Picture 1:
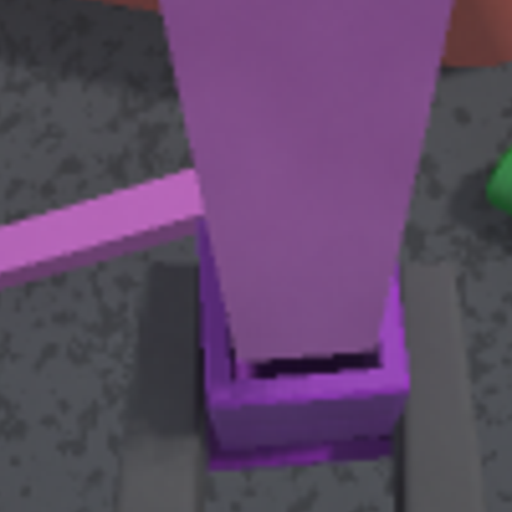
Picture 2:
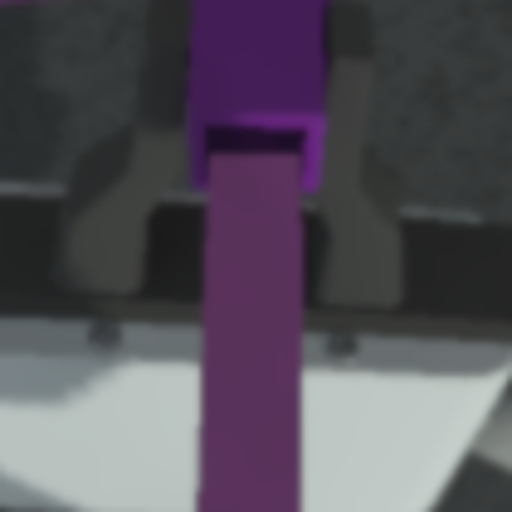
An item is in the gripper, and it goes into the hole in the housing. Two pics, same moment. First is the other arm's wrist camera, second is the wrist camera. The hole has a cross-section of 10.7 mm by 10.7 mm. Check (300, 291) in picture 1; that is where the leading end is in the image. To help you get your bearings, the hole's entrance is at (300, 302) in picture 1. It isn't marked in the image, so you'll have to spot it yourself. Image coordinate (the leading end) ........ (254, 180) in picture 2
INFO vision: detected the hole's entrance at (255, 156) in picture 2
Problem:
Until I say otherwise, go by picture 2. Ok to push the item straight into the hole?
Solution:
Yes. It's lined up and straight, so push it straight in.
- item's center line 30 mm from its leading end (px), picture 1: (299, 114)
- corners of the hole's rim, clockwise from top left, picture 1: (221, 238), (367, 227), (383, 368), (230, 380)
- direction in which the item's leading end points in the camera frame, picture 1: [0.01, 0.52, 0.86]
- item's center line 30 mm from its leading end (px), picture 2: (249, 437)
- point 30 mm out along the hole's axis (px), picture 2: (252, 406)
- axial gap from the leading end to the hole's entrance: 3 mm
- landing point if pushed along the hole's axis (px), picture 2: (255, 156)
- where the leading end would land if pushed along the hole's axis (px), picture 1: (300, 303)
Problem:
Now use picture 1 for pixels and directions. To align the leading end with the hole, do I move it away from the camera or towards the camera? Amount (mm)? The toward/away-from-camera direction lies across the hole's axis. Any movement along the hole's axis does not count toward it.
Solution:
0 mm
